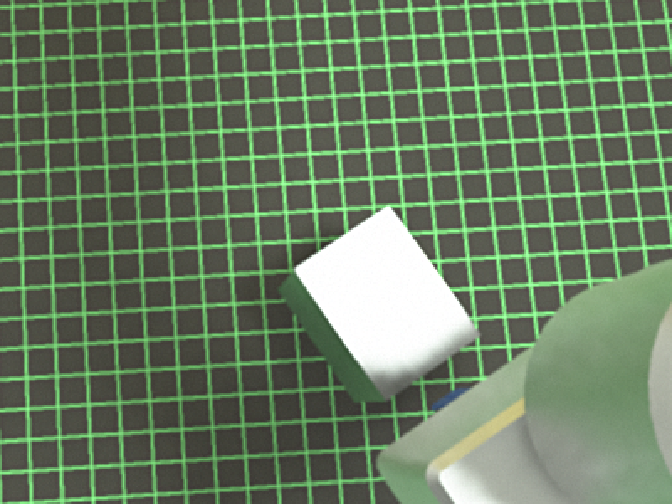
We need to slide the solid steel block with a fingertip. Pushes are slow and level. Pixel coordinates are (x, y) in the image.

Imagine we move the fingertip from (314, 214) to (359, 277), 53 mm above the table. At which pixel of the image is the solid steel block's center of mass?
(370, 310)

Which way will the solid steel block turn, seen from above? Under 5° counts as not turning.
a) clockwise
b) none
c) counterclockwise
b
